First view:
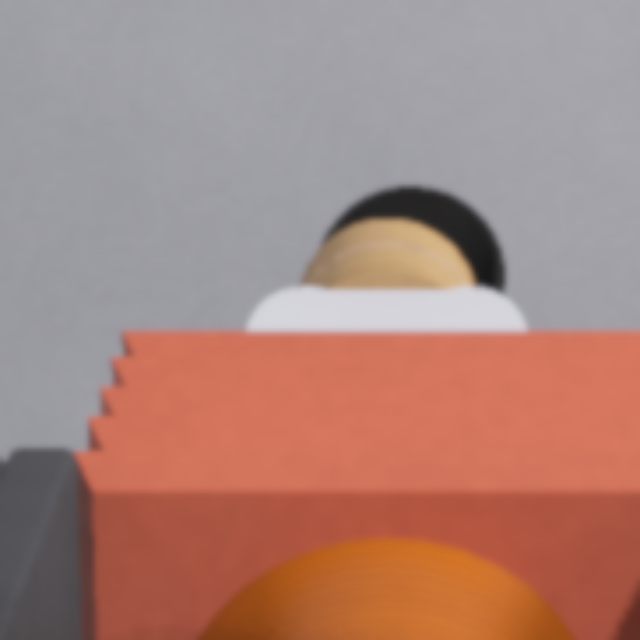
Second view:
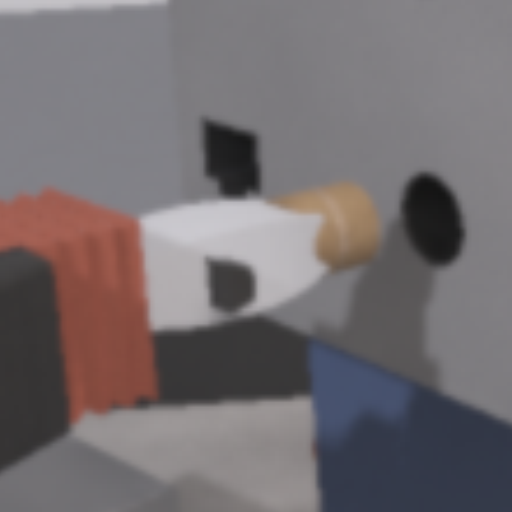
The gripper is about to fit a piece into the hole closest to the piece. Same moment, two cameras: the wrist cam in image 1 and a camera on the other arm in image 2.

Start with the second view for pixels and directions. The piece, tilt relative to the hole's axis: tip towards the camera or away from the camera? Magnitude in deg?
towards, 1°
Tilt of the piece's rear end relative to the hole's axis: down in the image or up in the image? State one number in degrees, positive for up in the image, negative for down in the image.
1
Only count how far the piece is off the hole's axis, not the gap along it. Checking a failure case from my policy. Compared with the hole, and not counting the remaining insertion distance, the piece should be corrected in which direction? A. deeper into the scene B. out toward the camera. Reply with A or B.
B
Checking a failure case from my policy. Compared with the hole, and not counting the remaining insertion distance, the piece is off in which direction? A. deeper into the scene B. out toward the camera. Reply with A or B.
A
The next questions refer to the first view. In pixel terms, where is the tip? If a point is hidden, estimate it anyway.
[386, 303]
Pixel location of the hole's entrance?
[410, 278]
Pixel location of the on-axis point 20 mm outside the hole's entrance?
[421, 401]
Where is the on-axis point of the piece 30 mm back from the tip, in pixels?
[386, 536]
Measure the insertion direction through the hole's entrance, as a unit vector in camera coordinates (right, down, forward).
[-0.02, -0.19, 0.98]
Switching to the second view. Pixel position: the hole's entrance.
[432, 220]
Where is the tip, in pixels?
[355, 222]
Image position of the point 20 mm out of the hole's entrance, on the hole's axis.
[289, 261]
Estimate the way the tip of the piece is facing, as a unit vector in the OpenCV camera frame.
[0.81, -0.20, 0.55]
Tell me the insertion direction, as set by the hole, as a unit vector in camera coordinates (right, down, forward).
[0.80, -0.21, 0.57]
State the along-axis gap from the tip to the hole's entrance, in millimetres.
10 mm
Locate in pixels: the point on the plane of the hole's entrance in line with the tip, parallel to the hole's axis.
[422, 204]
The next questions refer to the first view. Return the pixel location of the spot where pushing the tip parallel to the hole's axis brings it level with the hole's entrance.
[384, 251]
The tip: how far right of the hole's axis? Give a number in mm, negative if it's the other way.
-1
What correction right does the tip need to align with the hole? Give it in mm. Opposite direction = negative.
1
